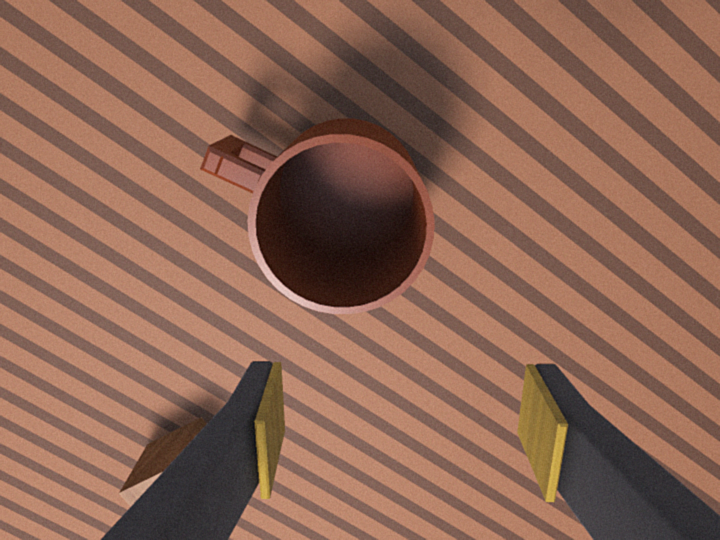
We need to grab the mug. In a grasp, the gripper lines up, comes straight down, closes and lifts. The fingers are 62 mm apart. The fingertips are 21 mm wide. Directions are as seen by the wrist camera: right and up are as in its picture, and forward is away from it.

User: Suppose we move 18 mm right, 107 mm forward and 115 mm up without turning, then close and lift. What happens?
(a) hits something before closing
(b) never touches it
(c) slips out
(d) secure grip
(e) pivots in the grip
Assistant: b

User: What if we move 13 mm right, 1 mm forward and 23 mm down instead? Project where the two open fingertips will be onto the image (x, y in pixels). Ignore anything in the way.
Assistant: [333, 481] and [569, 484]

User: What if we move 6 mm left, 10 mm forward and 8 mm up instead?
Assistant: [267, 360] and [489, 362]

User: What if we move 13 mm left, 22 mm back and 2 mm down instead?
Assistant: [208, 431] and [490, 433]
